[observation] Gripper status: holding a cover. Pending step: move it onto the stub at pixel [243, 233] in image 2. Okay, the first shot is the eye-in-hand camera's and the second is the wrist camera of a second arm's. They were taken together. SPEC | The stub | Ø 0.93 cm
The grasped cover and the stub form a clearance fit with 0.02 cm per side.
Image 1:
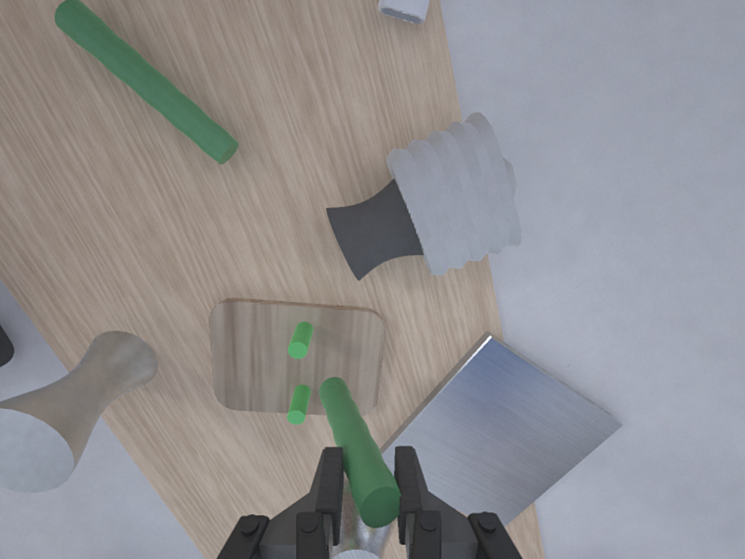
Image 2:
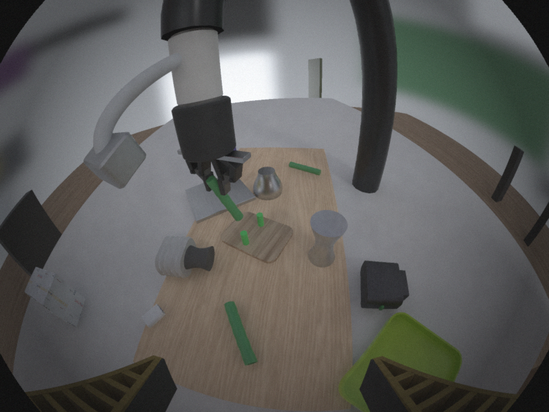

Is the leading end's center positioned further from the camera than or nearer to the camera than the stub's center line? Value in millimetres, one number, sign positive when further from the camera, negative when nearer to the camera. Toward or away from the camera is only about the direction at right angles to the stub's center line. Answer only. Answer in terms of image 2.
24.6

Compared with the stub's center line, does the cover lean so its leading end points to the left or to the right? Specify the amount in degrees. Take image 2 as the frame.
Right, 19°

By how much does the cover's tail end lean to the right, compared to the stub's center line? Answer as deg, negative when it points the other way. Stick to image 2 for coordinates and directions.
-19
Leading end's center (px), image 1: (333, 390)
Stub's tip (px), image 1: (297, 350)
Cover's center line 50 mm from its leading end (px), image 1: (360, 456)
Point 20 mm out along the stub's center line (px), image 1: (289, 376)
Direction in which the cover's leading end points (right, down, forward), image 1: [-0.29, -0.14, 0.95]
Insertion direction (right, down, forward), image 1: [-0.03, -0.34, 0.94]
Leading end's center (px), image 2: (239, 217)
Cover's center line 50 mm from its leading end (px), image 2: (220, 192)
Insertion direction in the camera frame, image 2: [0.05, 0.75, 0.65]
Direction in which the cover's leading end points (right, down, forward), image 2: [0.37, 0.65, 0.66]
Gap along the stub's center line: 6.2 mm
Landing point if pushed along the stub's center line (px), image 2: (240, 220)
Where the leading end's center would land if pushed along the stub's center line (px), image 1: (334, 382)
